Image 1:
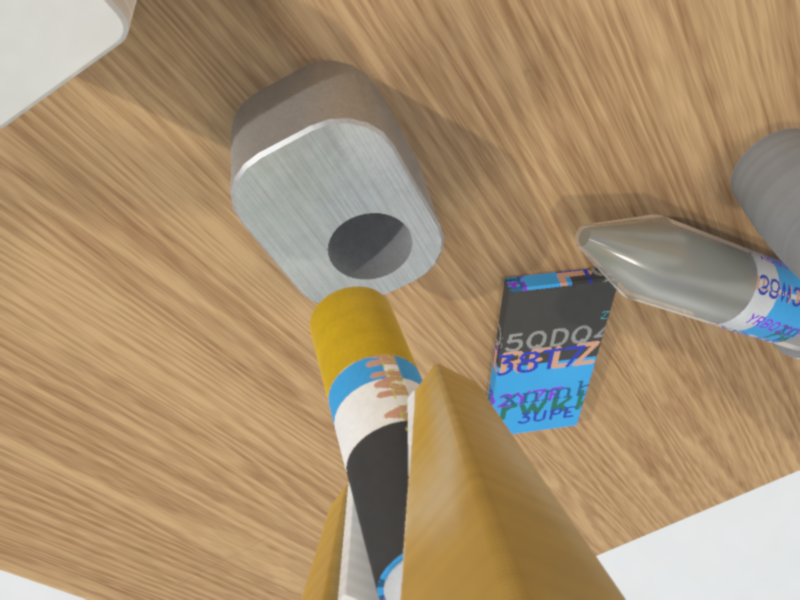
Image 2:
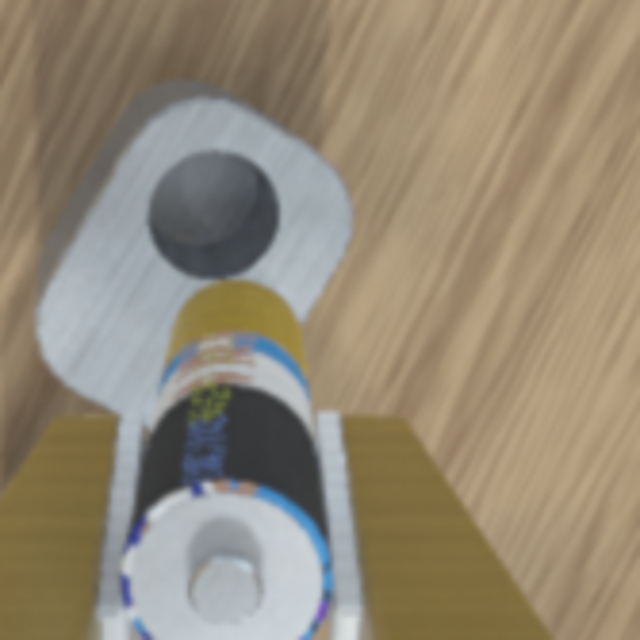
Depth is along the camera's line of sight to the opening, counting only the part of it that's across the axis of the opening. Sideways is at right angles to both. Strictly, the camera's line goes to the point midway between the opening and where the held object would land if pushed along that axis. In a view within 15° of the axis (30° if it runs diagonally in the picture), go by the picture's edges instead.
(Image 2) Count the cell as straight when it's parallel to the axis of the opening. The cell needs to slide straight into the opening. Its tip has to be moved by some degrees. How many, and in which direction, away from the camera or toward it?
4 degrees, toward the camera.

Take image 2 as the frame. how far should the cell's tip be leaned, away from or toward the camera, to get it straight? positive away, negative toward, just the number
-4°

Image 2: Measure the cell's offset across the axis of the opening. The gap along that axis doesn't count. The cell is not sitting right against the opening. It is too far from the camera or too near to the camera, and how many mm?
Too far from the camera, by 7.1 mm.

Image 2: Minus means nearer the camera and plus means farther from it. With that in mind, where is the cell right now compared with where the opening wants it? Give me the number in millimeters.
+7.1 mm

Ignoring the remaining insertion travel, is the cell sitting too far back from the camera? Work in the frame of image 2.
Yes.

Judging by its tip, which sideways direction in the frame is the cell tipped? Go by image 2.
Right

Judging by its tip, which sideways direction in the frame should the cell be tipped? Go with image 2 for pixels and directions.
Left

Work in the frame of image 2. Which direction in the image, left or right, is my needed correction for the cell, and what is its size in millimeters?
Right, 4.4 mm
